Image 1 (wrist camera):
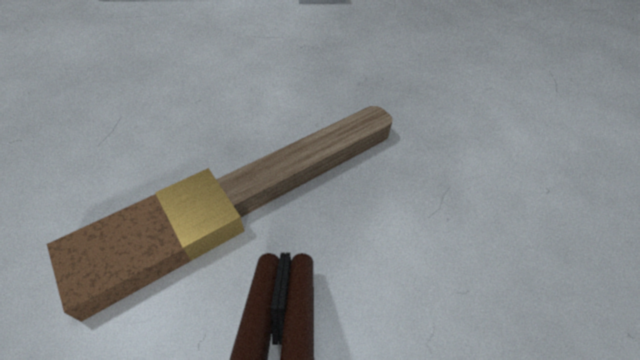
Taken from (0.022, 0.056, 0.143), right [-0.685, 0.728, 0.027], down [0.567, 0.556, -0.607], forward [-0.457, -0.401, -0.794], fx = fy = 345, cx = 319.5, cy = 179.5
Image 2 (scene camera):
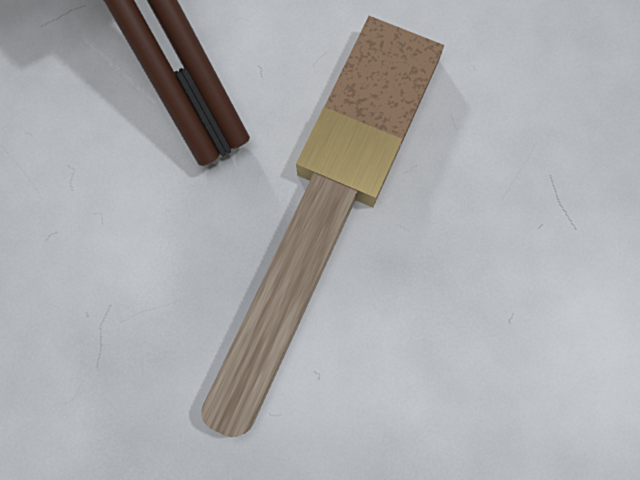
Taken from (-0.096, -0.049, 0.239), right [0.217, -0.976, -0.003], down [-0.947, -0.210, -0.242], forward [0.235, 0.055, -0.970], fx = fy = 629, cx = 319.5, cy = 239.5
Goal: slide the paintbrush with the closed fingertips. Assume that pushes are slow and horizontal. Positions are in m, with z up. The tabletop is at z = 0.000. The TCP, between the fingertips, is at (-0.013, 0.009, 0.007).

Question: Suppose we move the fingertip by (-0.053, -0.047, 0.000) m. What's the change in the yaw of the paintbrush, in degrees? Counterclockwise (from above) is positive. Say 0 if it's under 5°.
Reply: 17

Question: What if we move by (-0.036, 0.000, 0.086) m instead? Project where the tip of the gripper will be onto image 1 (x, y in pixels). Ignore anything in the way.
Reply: (368, 43)

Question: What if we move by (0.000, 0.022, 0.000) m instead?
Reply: (325, 305)
